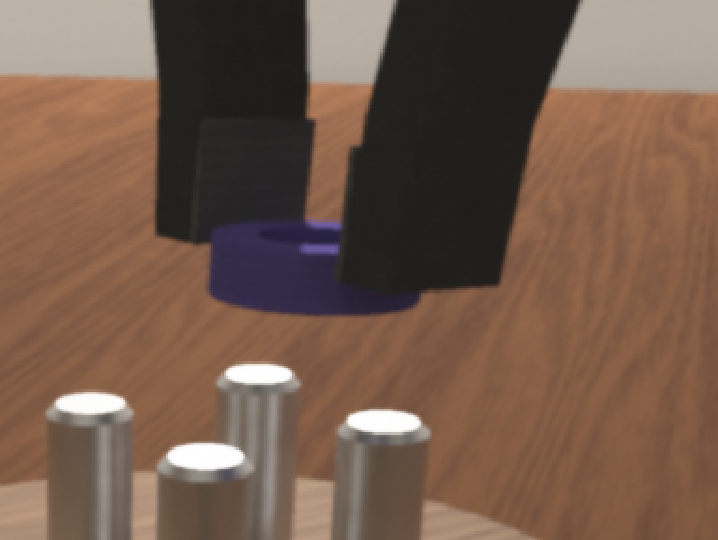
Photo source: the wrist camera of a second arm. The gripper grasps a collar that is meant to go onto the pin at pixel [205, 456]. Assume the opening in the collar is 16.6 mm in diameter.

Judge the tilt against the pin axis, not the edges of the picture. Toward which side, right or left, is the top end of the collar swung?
right

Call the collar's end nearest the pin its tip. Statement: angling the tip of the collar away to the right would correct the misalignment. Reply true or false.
true

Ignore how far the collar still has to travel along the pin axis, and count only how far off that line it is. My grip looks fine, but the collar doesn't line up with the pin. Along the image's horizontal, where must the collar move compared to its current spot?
To the left of it.

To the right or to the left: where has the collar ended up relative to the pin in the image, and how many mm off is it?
To the right, 14.4 mm

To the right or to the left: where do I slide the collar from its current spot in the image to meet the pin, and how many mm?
To the left, 14.4 mm

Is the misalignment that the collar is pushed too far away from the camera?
Yes

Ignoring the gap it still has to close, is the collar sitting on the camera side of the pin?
No

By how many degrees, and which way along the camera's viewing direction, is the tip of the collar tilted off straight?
3° toward the camera

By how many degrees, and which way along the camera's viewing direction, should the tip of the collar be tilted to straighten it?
3° away from the camera

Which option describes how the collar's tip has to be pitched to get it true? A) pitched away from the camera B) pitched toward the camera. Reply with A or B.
A
